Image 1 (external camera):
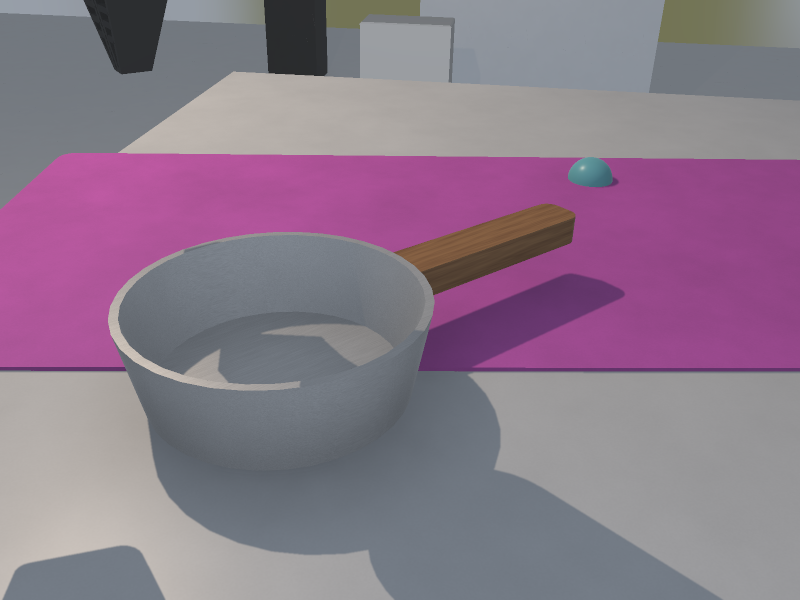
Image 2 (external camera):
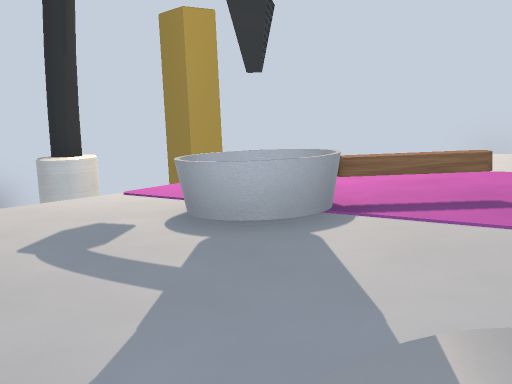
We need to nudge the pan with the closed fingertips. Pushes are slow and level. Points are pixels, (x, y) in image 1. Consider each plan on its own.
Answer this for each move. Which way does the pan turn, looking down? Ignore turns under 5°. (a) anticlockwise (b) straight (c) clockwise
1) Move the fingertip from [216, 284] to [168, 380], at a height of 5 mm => a
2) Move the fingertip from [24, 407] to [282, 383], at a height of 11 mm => a
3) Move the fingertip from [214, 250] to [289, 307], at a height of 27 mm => b
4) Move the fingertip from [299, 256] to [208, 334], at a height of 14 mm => a
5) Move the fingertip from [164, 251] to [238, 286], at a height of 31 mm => b
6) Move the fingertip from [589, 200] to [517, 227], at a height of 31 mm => b
